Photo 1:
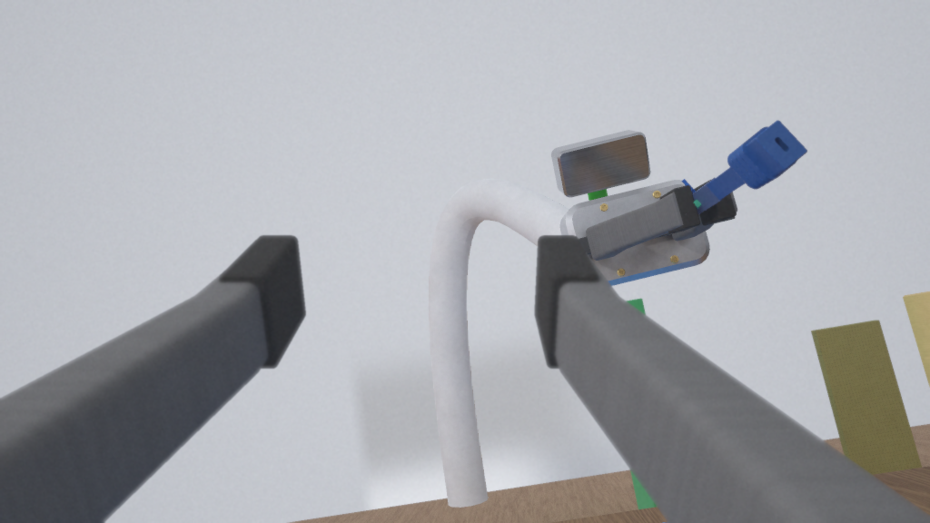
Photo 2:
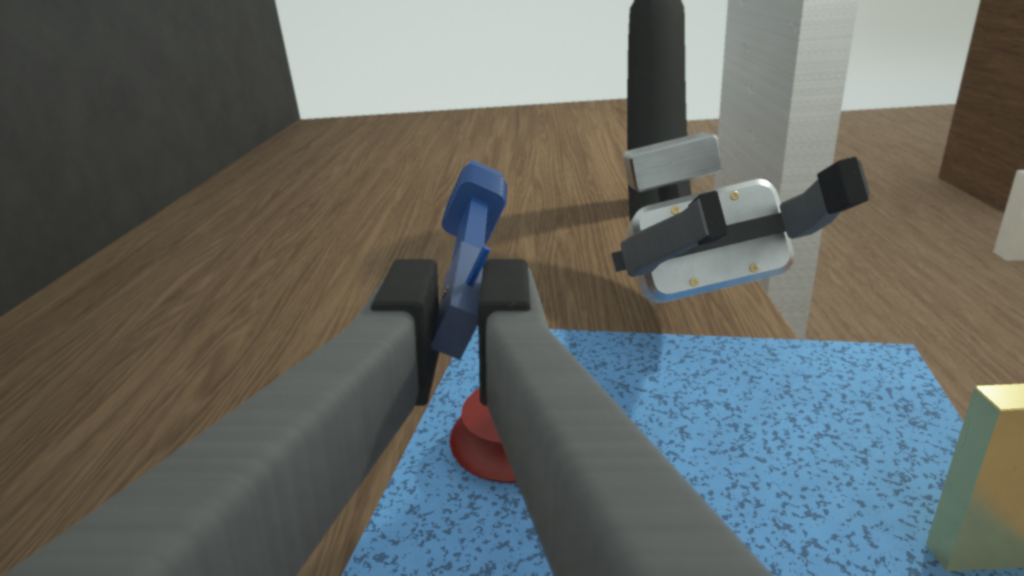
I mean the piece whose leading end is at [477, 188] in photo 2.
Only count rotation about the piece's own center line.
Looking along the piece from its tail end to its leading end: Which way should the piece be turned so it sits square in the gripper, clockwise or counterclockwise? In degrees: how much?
Counterclockwise, 25 deg
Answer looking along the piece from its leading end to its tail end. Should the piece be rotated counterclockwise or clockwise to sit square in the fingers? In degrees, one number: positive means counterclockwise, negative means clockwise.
-25
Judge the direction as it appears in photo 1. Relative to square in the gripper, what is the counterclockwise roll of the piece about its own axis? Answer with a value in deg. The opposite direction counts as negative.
25
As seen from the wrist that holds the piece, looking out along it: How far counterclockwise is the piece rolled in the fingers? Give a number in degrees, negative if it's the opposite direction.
-25
